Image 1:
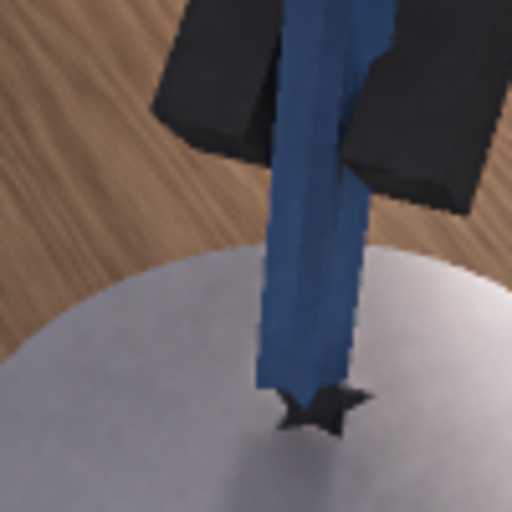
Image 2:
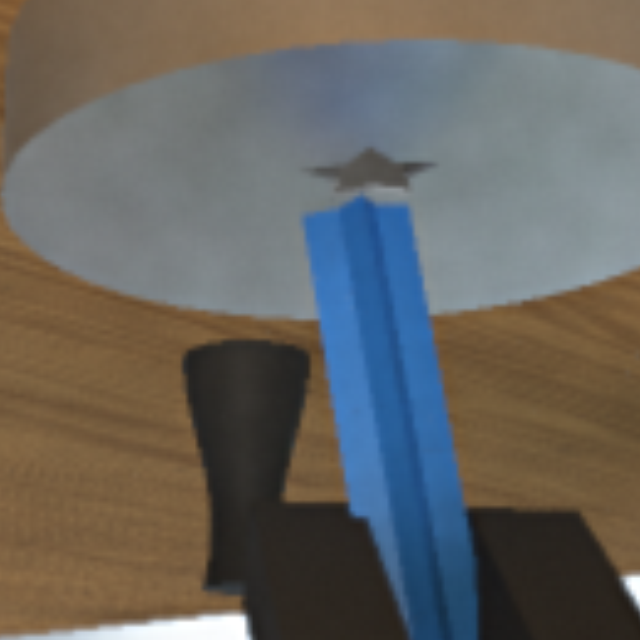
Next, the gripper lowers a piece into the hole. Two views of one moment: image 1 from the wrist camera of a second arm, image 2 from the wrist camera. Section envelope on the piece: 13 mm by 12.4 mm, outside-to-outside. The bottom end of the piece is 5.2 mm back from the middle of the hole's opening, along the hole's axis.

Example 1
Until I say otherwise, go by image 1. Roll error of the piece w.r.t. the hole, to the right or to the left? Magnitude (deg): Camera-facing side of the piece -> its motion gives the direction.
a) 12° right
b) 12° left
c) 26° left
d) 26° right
b
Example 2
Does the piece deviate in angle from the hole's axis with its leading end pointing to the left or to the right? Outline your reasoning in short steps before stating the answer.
Leading end at [298, 373]
50 mm back along its center line: [328, 87]
If it were straight, that would be at [269, 76]
The difference has a component of 57.7 px to the right
At about 8.37 px/mm, that's 57.7 / 8.37 = 6.9 mm
Its back end leans asin(6.9 / 50) = 8° that way, so its leading end points to the left
Answer: Left
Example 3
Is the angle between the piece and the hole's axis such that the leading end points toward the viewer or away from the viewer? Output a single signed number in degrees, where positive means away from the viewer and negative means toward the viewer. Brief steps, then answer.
If it were straight, the piece would be seen about 46° from end-on
It's seen about 44° from end-on
Its back end leans 46 - 44 = 2° toward the viewer, so its leading end points away from the viewer
Answer: 2
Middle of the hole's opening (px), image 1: [317, 401]
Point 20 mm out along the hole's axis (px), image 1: [307, 295]
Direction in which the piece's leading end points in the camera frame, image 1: [-0.15, 0.71, 0.68]
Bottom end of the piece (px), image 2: [351, 216]
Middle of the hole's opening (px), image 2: [370, 175]
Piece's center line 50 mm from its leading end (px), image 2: [422, 623]
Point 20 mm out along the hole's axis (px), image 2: [373, 331]
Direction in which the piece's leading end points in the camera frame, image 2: [-0.11, -0.96, 0.25]
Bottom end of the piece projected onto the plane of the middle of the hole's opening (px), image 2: [351, 176]
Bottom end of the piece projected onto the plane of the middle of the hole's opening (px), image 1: [301, 399]
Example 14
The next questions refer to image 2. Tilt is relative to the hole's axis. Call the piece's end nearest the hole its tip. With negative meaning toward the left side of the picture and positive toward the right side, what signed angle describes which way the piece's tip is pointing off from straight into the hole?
-8°
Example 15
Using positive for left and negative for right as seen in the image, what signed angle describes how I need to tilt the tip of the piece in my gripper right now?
-8°
